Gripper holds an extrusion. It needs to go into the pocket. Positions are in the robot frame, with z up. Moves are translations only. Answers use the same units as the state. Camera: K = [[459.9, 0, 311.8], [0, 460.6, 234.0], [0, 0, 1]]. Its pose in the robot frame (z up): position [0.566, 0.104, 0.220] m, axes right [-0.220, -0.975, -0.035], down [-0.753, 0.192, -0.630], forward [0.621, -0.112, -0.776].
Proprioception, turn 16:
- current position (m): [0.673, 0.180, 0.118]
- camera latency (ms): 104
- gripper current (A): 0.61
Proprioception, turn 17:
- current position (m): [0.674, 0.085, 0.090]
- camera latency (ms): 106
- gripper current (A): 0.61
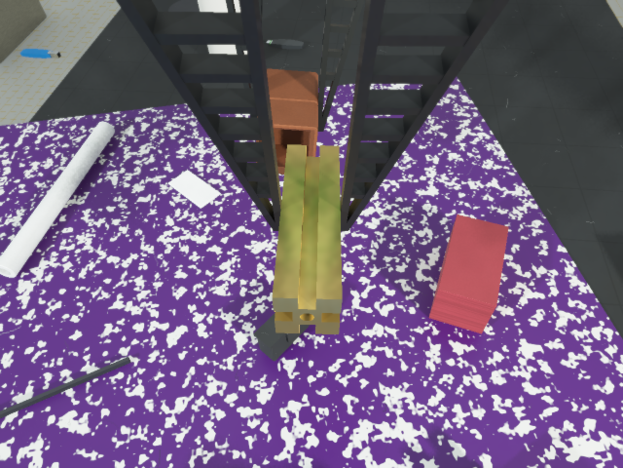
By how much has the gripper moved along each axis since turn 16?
[0.001, -0.095, -0.028]
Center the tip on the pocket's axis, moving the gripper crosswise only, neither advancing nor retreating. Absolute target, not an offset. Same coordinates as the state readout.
[0.676, 0.098, 0.078]
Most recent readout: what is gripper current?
0.61 A
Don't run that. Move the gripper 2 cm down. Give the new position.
[0.674, 0.085, 0.070]
